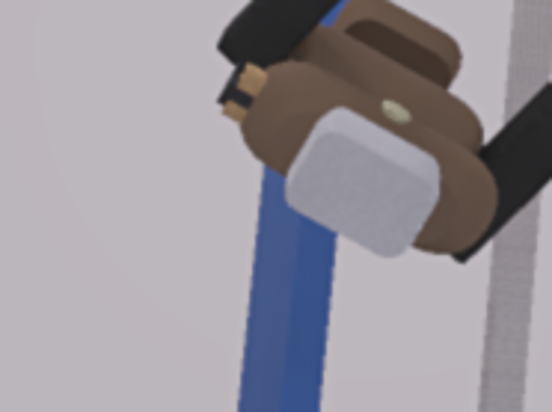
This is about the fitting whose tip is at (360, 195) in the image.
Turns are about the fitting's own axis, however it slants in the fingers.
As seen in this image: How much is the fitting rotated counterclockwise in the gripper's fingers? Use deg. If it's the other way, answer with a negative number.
+13
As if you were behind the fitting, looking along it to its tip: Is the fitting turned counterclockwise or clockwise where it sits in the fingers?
clockwise
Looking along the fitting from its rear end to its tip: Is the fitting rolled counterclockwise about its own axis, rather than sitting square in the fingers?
no
